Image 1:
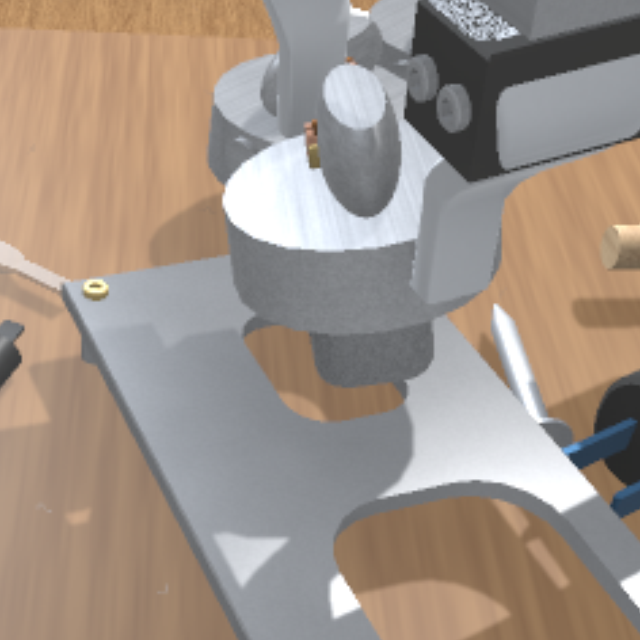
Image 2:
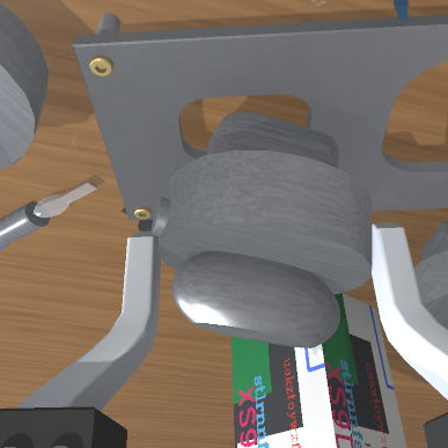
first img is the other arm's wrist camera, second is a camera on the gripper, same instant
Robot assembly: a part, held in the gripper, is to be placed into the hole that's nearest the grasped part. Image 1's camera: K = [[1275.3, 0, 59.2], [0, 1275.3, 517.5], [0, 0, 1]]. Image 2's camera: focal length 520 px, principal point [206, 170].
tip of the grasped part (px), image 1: [367, 340]
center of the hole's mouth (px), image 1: [323, 360]
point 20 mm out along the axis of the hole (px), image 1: [340, 272]
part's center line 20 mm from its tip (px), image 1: [362, 243]
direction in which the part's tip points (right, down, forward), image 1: [0.20, 0.75, 0.63]
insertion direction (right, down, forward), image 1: [-0.01, 0.70, 0.71]
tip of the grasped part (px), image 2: [272, 142]
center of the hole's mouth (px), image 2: [244, 130]
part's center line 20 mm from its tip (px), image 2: [265, 216]
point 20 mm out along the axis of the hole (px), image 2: [248, 191]
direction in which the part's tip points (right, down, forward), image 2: [0.14, -0.87, 0.47]
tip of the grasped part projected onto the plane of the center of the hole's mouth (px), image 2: [270, 117]
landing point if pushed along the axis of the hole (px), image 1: [359, 376]

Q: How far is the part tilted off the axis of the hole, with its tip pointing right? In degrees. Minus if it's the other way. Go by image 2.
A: 10

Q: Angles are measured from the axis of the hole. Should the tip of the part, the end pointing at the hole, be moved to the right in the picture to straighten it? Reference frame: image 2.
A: No

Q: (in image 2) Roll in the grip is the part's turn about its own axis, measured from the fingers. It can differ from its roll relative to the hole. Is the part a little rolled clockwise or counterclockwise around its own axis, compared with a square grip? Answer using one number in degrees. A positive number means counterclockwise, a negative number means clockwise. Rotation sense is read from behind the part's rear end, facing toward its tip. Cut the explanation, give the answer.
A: -19

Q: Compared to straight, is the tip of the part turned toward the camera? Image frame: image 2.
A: Yes

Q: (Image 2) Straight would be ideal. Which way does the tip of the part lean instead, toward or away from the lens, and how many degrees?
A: Toward the lens, 9°

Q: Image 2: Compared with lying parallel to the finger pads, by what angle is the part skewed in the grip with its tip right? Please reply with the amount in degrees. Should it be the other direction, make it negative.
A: 9

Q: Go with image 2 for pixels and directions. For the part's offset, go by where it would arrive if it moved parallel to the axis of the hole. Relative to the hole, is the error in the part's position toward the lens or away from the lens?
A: Toward the lens

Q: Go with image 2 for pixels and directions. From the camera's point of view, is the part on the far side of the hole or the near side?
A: The near side

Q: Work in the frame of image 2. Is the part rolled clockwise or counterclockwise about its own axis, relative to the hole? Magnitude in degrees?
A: 20° clockwise

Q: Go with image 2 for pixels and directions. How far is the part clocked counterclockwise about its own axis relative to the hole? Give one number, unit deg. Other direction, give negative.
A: -20
